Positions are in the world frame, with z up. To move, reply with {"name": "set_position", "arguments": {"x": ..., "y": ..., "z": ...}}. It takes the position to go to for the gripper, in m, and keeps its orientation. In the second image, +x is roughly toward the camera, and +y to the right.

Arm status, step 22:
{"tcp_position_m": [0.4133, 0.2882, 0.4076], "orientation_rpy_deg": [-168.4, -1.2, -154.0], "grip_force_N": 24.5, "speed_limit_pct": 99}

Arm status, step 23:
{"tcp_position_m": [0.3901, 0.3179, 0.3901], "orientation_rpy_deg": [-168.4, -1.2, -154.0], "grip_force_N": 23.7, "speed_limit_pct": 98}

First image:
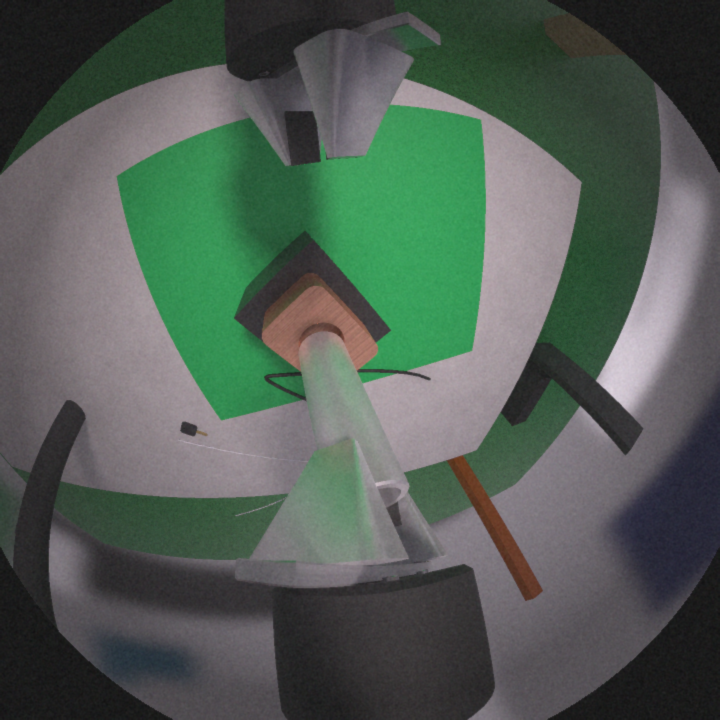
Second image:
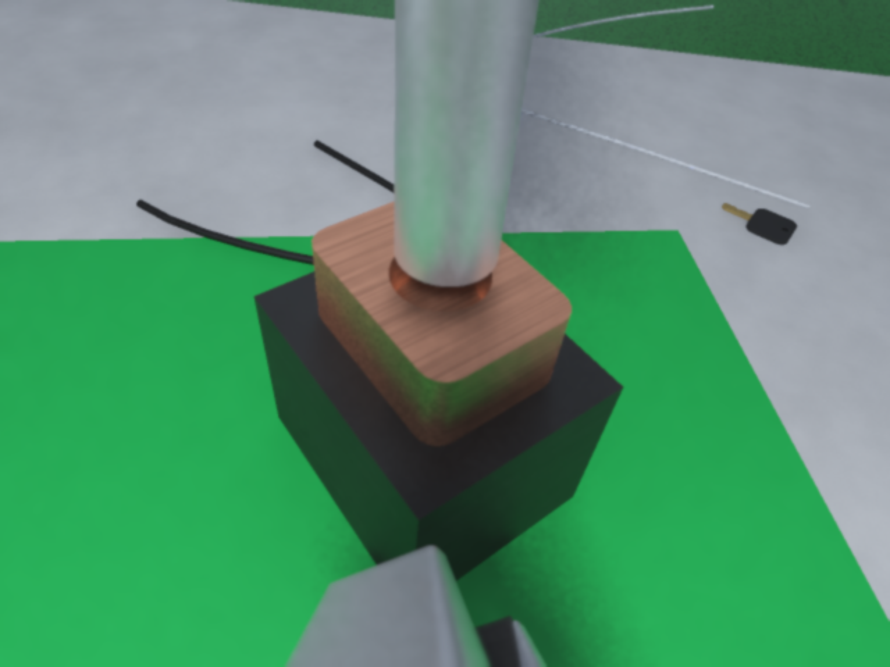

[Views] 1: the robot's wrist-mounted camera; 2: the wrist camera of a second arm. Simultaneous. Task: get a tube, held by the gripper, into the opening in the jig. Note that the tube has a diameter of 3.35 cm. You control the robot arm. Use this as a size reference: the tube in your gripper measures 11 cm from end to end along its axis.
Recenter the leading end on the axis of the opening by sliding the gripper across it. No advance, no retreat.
{"name": "set_position", "arguments": {"x": 0.3920, "y": 0.3166, "z": 0.3901}}
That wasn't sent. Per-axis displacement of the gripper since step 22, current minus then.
[-0.0232, 0.0297, -0.0175]
